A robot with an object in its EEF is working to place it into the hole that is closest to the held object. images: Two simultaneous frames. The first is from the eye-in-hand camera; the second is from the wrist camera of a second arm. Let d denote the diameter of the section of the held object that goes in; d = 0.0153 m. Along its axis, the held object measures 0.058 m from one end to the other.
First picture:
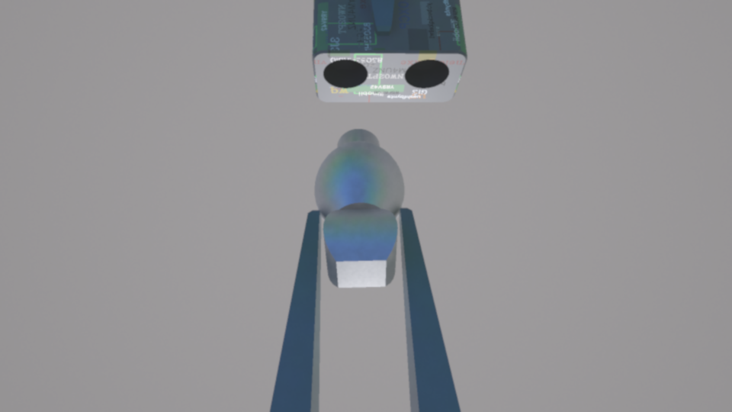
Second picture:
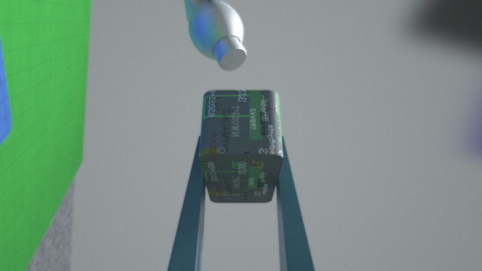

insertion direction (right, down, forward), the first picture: [-0.02, -0.93, 0.38]
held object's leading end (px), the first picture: [358, 145]
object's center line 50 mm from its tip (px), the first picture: [361, 251]
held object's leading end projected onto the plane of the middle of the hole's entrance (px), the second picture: [232, 112]
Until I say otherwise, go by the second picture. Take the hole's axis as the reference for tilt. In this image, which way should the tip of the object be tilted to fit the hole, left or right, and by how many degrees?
Left, 24 degrees
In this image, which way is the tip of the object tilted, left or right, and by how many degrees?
Right, 24 degrees
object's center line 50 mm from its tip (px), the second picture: [199, 2]
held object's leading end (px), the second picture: [233, 60]
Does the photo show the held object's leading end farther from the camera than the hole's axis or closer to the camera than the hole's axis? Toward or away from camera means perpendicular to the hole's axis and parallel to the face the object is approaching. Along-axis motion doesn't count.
farther
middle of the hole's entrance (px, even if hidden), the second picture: [233, 106]
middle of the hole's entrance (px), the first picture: [345, 74]
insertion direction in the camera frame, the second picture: [0.00, 0.87, -0.50]
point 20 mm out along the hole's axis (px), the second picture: [234, 72]
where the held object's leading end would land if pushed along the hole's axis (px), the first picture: [357, 73]
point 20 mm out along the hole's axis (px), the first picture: [345, 118]
